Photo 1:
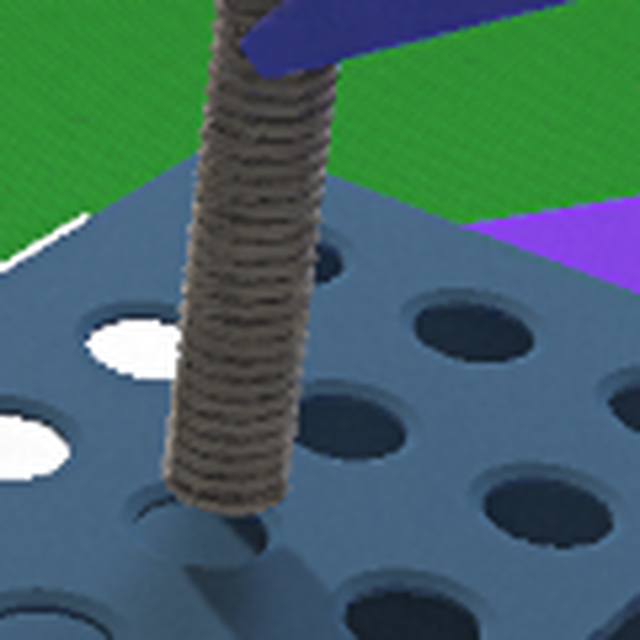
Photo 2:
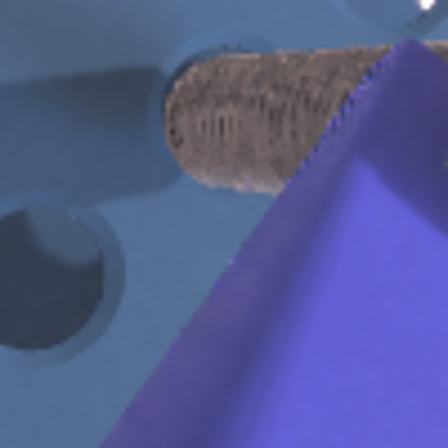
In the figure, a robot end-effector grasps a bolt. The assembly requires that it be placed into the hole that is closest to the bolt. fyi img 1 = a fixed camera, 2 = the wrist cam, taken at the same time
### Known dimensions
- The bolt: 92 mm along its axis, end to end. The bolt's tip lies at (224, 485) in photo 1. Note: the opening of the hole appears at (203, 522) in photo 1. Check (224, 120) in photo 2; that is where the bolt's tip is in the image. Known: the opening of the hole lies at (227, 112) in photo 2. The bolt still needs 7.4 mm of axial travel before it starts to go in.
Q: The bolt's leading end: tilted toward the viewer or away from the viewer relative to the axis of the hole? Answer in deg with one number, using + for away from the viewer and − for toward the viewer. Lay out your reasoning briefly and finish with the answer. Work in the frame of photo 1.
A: Leading end at (224, 485)
50 mm back along its center line: (267, 121)
If it were straight, that would be at (266, 122)
The difference has a component of 0.3 px away from the viewer
At about 3.71 px/mm, that's 0.3 / 3.71 = 0.1 mm
Its back end leans asin(0.1 / 50) = 0° that way
=> 0

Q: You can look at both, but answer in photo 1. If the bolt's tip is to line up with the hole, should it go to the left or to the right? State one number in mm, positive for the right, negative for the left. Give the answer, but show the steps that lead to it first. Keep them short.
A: Leading end at (224, 485), hole at (203, 522)
Gap along the axis ≈ 7.4 mm
Pushed straight in, it lands at (218, 536)
Its miss has a component of 17.1 px to the right
Scale that way ≈ 8.08 px/mm
Offset = 17.1 / 8.08 = 2.1 mm
=> -2.1

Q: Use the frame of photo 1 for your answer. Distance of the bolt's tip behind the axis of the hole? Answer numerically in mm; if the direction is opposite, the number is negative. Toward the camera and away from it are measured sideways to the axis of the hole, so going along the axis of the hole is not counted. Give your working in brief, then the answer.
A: Photo 1: leading end at (224, 485), hole at (203, 522)
Photo 2: leading end at (224, 120), hole at (227, 112)
Let g be the gap along the axis, d the offset away from photo 1's camera, and s the offset to the right in photo 1
s ≈ 2.1 mm
In photo 1 it looks 4.9 mm out along the axis: 0.86 g + 0.52 d = 4.9
In photo 2 it looks -0.4 mm out along the axis: 0.36 g + 0.88 d - 0.31 s = -0.4
Solving: g = 7.3 mm, d = -2.7 mm
=> -2.7
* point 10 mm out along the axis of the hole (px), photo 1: (211, 452)
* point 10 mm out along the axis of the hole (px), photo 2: (258, 112)
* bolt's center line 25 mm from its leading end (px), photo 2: (309, 123)
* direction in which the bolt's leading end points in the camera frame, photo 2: [-0.51, 0.05, 0.86]
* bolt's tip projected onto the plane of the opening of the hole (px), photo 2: (202, 120)

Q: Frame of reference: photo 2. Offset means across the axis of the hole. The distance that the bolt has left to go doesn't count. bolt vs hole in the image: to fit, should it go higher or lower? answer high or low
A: high

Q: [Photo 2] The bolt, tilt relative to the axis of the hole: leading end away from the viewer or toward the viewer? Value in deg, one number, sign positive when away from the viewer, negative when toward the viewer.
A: 0
